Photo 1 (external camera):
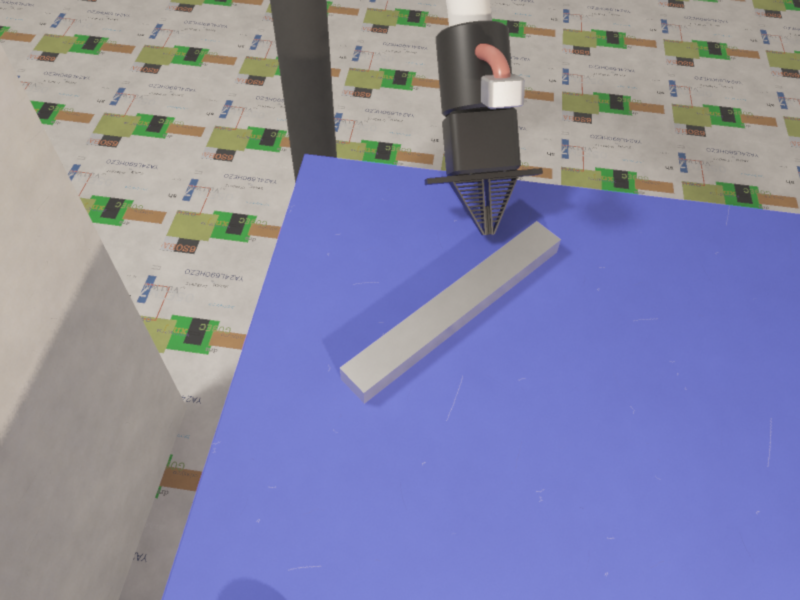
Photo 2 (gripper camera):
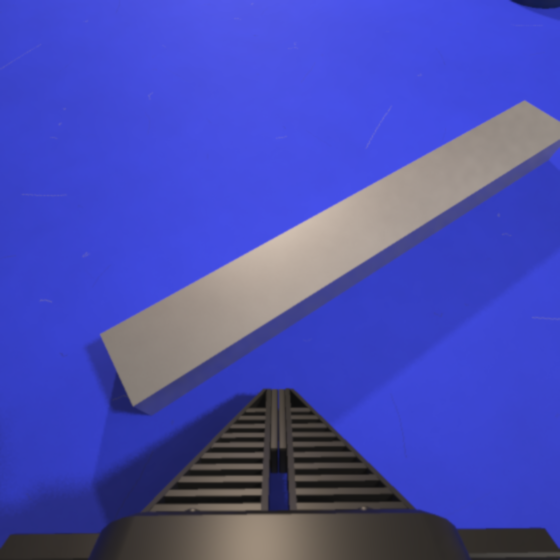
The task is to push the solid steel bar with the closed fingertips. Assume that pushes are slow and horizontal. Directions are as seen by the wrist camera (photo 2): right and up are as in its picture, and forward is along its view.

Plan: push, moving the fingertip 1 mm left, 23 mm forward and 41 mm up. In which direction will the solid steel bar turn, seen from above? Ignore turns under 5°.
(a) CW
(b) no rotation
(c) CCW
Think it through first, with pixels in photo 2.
The push goes from (278, 399) to (276, 289).
In photo 2, it goes mostly up.
The center of mass is at (373, 227).
The push's line passes left of the center of mass.
Pushing up, left of the center of mass, turns it clockwise.
Answer: a
